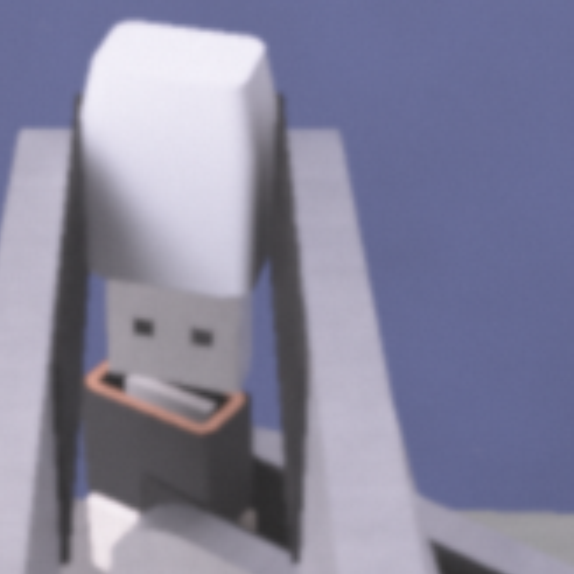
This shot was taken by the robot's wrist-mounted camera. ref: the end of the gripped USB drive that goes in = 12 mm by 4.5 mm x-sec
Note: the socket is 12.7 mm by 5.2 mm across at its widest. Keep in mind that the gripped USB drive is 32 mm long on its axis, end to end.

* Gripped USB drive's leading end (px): [179, 369]
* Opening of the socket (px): [164, 389]
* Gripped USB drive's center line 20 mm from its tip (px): [179, 178]
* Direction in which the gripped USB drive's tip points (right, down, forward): [0.00, 0.83, 0.56]
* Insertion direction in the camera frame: [0.04, 0.84, 0.54]
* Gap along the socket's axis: 0.75 cm
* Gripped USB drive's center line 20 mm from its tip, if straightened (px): [170, 175]
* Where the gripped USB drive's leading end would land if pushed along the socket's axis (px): [183, 435]
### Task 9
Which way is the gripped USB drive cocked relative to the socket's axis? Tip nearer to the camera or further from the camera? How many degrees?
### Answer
1° further
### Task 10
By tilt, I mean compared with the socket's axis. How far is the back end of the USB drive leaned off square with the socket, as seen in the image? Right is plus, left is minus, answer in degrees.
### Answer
2°
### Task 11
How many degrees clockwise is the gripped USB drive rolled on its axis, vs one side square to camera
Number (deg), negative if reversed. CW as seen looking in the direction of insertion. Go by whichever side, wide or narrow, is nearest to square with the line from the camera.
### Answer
+16
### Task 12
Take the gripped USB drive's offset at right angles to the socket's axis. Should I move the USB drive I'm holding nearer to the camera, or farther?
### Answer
I should move it farther.
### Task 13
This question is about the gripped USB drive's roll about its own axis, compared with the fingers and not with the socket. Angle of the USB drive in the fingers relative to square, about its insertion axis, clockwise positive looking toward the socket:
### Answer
+16°
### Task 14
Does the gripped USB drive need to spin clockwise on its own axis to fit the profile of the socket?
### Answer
Yes
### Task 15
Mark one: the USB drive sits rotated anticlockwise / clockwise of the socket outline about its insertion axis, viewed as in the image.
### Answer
anticlockwise
